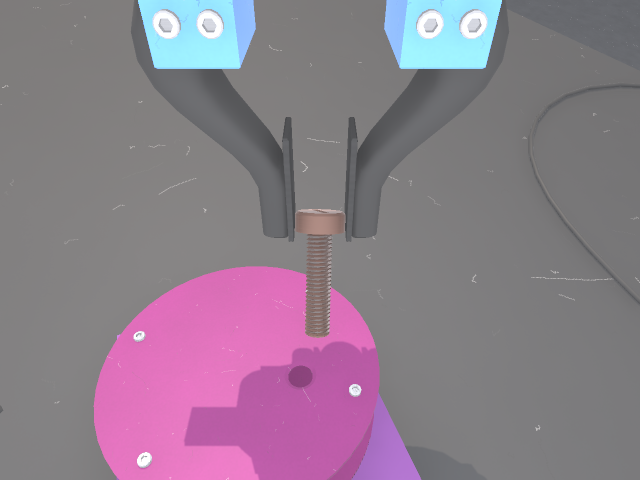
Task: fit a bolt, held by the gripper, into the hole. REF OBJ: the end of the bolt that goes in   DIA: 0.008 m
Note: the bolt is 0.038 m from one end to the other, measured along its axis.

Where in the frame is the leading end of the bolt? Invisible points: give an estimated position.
(317, 333)

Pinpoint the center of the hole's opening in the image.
(300, 375)

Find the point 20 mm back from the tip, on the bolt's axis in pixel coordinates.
(318, 271)

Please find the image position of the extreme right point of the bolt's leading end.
(329, 333)

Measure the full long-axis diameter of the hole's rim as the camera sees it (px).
25

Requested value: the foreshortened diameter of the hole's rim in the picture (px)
22

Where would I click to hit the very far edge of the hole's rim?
(300, 364)

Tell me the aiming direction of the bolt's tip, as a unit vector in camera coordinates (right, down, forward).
[-0.03, 0.99, 0.16]

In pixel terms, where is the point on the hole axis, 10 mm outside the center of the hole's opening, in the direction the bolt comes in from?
(299, 358)

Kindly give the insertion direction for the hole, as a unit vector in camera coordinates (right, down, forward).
[0.00, 0.76, 0.66]

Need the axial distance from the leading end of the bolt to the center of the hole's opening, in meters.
0.0218

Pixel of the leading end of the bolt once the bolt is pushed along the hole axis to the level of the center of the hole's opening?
(317, 371)

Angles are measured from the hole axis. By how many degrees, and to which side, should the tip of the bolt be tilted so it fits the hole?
3° to the right

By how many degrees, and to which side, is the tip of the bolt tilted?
3° to the left

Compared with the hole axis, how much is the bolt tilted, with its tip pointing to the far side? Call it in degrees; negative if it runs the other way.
-32

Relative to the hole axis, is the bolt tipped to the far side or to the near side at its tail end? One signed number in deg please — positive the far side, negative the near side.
+32

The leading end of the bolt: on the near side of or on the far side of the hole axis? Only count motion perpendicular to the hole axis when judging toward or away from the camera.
far side

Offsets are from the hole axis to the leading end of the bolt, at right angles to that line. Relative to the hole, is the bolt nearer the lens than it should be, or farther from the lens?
Farther

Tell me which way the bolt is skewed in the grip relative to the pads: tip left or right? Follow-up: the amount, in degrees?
1 deg left
